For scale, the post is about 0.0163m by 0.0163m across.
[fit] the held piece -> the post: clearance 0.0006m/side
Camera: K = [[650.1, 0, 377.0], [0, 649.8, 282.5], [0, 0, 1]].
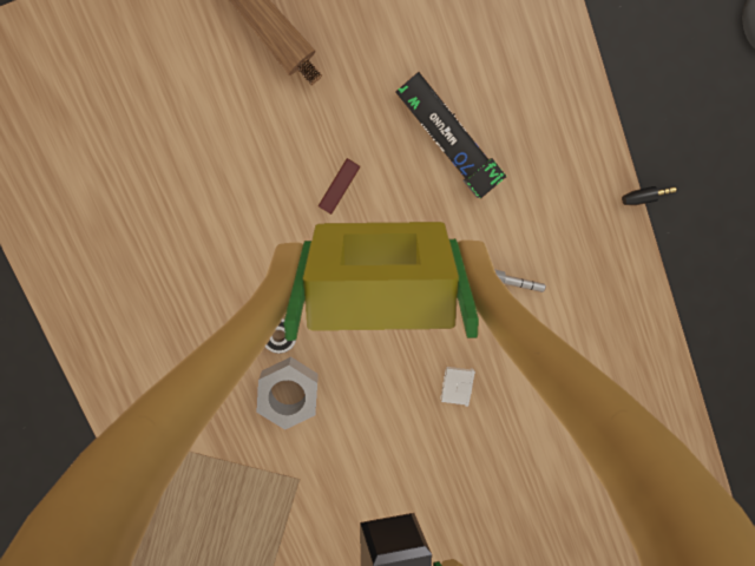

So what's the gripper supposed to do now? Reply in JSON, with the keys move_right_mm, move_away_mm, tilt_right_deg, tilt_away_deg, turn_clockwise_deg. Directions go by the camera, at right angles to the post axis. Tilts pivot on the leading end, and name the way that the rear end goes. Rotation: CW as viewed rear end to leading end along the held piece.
{"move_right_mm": 4.1, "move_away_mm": -2.6, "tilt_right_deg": 1, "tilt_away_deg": 4, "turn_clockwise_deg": -14}

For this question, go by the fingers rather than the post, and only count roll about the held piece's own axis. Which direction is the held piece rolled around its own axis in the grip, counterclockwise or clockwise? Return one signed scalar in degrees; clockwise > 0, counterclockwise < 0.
0
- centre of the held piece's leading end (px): [380, 295]
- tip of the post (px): [394, 533]
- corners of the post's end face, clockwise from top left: [366, 520], [410, 512], [424, 546], [377, 555]
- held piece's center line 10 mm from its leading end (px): [380, 256]
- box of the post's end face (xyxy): [366, 512, 424, 555]
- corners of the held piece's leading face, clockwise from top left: [318, 266], [442, 265], [456, 329], [306, 331]
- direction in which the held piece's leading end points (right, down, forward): [0.01, 0.89, 0.45]
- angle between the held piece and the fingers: 90°

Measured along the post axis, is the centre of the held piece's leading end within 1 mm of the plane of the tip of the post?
no
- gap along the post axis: 7.1 cm
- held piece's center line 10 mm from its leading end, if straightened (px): [381, 255]
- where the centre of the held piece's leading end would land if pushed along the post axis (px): [380, 526]
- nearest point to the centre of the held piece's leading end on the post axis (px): [398, 299]
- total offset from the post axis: 0.5 cm
